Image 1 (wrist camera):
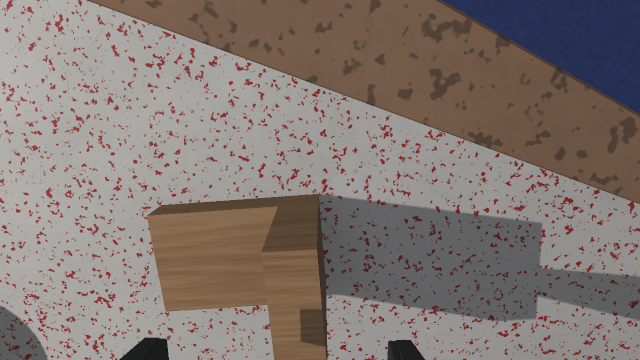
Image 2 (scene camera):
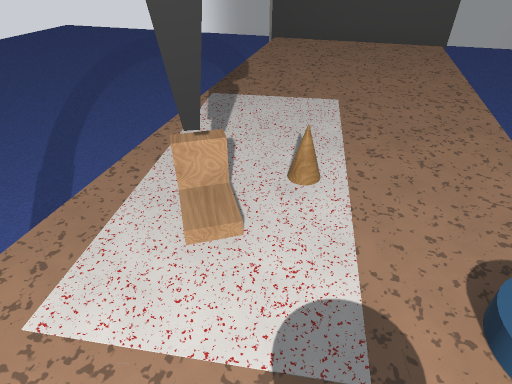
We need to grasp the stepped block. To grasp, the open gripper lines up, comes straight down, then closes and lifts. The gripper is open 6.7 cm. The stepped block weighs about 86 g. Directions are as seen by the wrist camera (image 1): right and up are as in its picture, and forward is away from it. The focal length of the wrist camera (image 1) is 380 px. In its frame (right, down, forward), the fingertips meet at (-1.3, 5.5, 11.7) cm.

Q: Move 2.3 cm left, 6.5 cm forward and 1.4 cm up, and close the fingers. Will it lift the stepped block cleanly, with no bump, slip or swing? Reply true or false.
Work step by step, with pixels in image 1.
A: Open fingertips: (175, 264) and (315, 265)
Their height above the table: 3.2 cm
Way in: a finger hits the stepped block at (319, 297).
Answer: false

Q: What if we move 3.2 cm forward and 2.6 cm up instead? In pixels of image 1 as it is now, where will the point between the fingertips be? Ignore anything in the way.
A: (287, 253)

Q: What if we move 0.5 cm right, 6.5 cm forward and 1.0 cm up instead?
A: (303, 273)

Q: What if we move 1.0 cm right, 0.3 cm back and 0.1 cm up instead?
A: (308, 359)

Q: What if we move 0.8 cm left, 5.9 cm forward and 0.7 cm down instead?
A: (275, 314)

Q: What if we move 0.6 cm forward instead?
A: (280, 349)
